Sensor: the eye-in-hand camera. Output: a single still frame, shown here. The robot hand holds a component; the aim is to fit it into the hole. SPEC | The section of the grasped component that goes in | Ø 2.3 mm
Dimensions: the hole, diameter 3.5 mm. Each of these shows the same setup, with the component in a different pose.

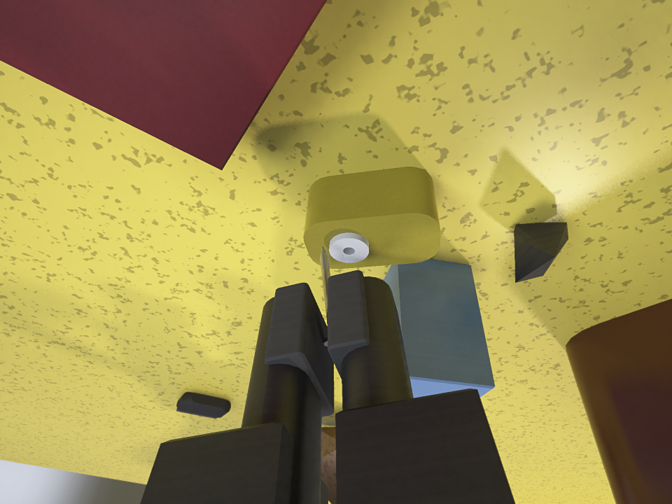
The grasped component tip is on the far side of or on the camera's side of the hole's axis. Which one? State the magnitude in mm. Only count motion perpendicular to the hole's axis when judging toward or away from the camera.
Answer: Camera's side, 4.5 mm

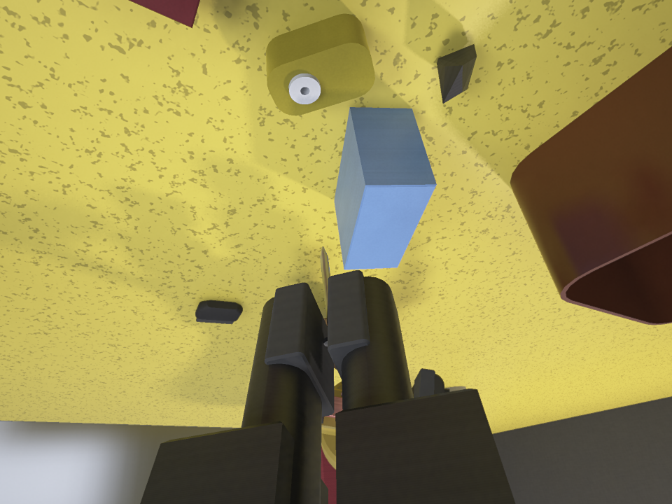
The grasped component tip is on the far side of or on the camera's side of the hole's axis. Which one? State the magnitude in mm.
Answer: 0.0 mm

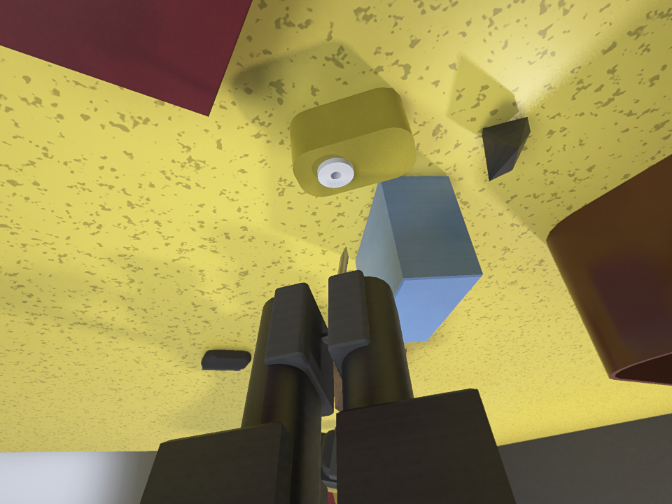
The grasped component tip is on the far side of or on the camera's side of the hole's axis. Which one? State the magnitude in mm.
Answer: Camera's side, 1.5 mm

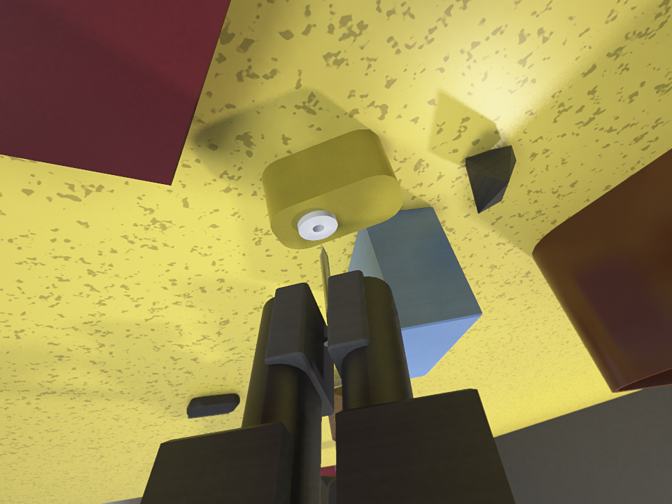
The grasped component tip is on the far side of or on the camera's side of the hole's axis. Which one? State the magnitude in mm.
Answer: Camera's side, 2.1 mm

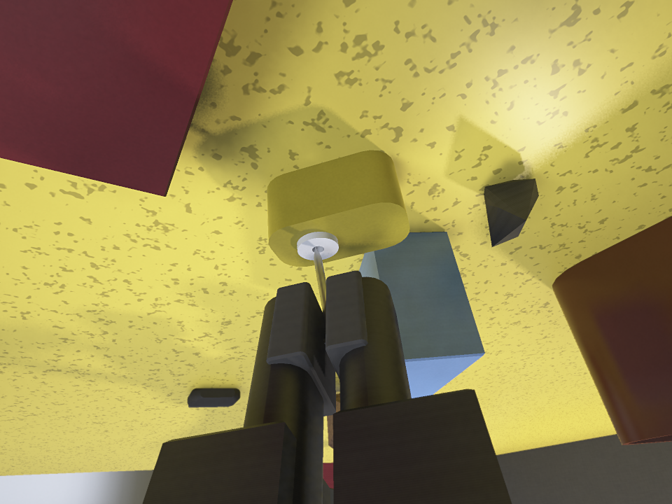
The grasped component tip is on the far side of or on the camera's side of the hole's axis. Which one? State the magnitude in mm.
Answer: Camera's side, 1.4 mm

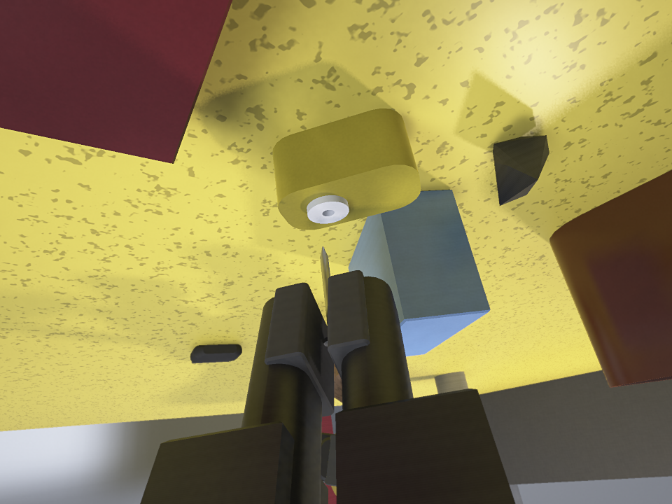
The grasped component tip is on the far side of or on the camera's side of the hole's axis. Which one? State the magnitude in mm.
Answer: Far side, 4.1 mm

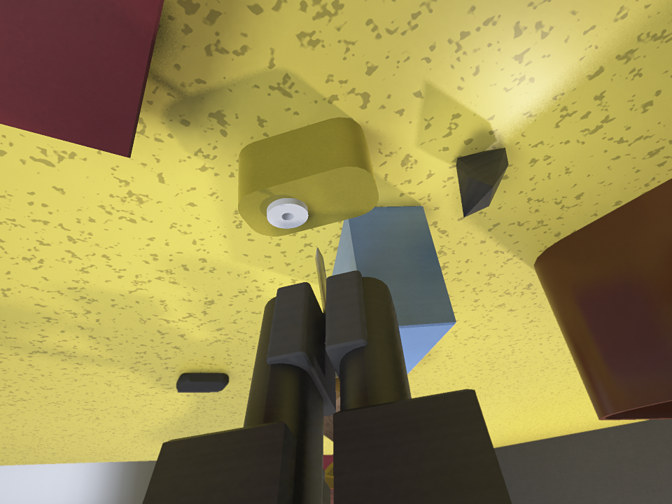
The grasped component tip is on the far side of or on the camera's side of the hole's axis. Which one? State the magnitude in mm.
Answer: Far side, 2.9 mm

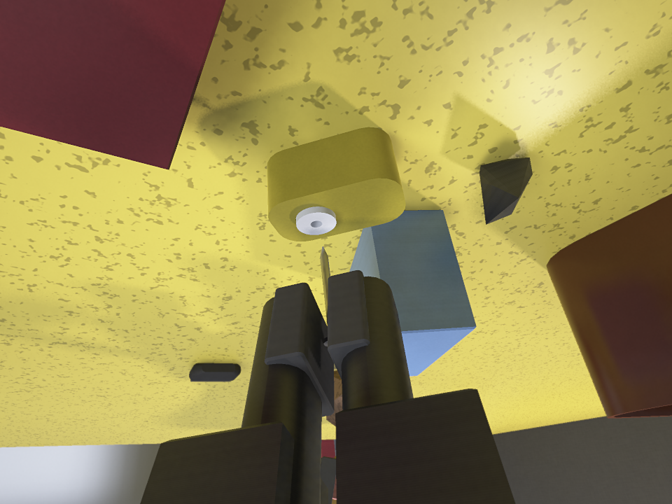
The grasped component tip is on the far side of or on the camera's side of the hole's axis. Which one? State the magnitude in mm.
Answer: Camera's side, 0.9 mm
